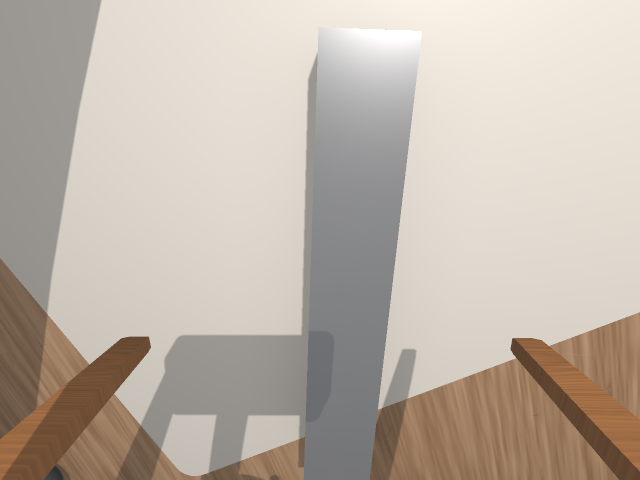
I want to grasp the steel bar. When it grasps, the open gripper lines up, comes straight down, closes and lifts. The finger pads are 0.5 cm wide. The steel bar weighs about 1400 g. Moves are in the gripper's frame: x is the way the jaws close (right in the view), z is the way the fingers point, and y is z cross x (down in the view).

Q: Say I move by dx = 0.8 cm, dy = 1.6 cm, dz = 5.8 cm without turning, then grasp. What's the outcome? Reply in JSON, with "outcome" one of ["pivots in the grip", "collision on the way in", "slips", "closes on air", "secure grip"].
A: {"outcome": "secure grip"}

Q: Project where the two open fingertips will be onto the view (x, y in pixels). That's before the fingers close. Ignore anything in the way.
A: (235, 298) and (458, 298)

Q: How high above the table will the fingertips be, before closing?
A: 1.4 cm
